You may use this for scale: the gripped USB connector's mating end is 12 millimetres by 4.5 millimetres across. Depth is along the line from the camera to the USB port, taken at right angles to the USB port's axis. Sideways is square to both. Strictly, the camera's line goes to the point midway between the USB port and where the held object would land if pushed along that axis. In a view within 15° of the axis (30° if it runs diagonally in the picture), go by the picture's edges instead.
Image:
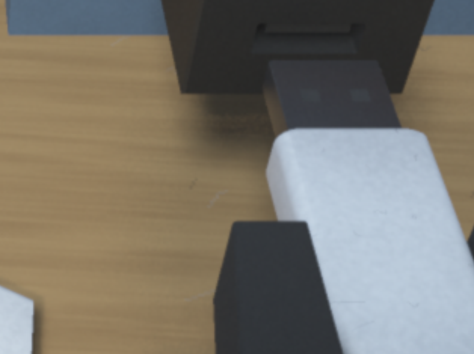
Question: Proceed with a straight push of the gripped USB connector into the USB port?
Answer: Yes. It's lined up and straight, so slide it straight in.
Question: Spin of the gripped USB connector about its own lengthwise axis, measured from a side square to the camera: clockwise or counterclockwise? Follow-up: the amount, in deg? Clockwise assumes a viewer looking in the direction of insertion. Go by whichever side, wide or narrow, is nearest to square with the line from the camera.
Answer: Clockwise, 23.5°
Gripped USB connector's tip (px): (319,73)
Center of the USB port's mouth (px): (308,38)
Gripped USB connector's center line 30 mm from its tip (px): (388,291)
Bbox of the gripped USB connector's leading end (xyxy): [261, 58, 378, 88]
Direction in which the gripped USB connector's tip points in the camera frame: [0.00, -0.68, 0.73]
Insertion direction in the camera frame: [0.00, -0.68, 0.73]
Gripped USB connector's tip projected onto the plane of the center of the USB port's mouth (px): (308,38)
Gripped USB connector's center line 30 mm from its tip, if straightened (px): (388,291)
